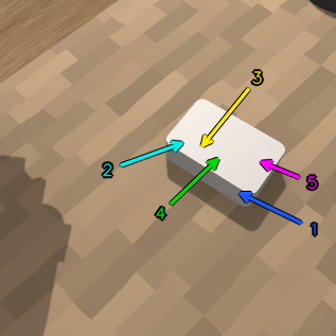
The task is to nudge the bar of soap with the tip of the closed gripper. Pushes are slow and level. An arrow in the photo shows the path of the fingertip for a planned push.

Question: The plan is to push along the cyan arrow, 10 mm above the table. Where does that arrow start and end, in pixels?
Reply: From (121, 165) to (181, 143)

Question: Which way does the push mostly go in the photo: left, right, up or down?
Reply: right

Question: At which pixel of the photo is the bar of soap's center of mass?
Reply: (223, 151)

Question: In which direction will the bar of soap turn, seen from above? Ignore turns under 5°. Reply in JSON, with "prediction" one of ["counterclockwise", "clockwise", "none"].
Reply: {"prediction": "clockwise"}
